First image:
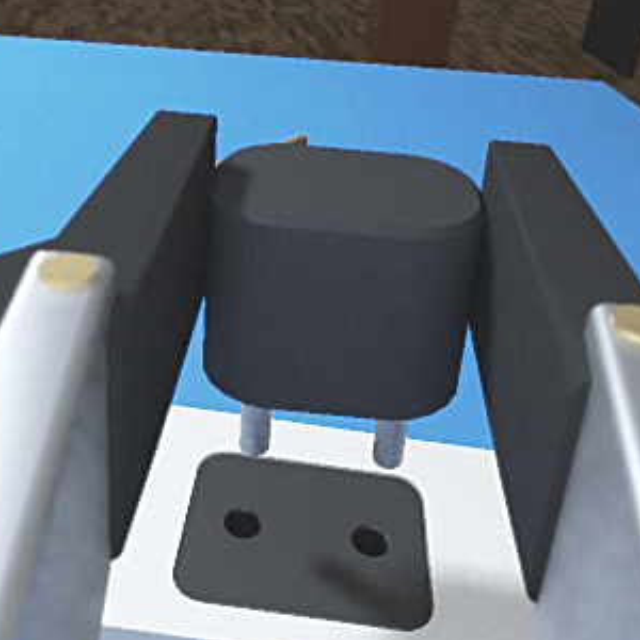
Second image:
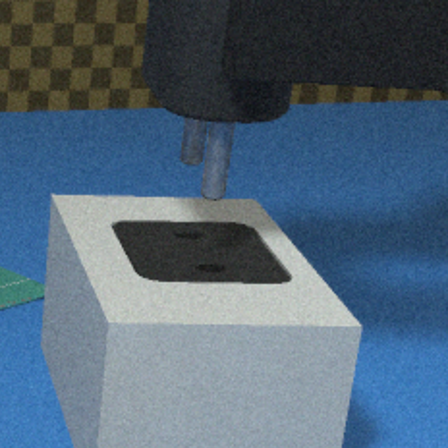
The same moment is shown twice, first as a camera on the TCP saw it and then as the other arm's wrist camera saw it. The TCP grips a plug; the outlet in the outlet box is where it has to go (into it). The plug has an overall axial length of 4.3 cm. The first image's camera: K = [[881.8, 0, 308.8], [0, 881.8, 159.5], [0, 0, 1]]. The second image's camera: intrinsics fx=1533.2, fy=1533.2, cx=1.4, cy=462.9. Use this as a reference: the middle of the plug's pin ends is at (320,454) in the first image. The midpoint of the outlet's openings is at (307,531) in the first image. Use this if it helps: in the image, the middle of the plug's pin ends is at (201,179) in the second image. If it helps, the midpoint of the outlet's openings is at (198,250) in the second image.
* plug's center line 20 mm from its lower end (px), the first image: (332,337)
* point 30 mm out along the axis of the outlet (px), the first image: (336,365)
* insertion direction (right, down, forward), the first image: [-0.13, 0.91, 0.39]
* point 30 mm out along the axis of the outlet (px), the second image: (216,91)
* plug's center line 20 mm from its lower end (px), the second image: (215,72)
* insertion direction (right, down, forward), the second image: [-0.06, 0.89, 0.45]
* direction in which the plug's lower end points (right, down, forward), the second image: [-0.06, 0.87, 0.49]
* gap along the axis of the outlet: 14 mm
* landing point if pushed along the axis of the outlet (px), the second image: (193,249)
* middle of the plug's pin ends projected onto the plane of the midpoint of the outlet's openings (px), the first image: (307,526)
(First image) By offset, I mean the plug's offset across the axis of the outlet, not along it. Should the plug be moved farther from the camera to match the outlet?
No
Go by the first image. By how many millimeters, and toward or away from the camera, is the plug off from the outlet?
1 mm away from the camera.
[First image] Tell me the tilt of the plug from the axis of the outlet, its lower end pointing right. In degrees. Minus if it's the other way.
3.2
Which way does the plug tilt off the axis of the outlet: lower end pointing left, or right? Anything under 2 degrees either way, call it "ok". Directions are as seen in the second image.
ok
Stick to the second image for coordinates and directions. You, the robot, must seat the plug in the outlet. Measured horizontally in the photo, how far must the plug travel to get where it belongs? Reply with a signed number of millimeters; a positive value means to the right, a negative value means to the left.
+1 mm
